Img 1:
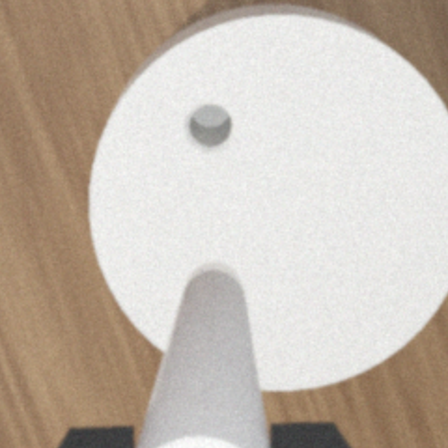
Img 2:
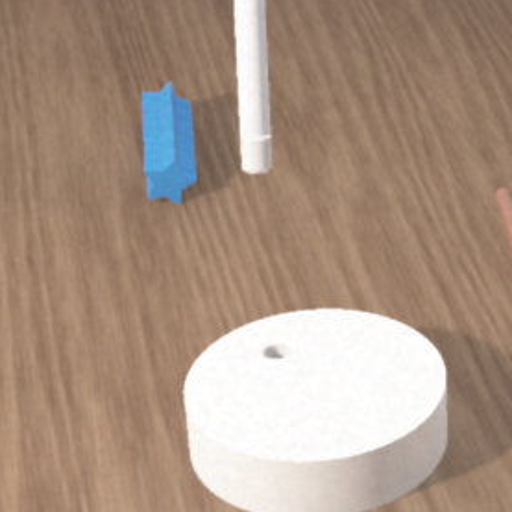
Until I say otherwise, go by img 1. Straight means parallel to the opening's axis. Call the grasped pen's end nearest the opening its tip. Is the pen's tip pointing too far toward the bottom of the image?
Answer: Yes
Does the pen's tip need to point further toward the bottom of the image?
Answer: No
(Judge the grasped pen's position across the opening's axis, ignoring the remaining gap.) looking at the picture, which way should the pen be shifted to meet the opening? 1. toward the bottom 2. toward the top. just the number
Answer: 2
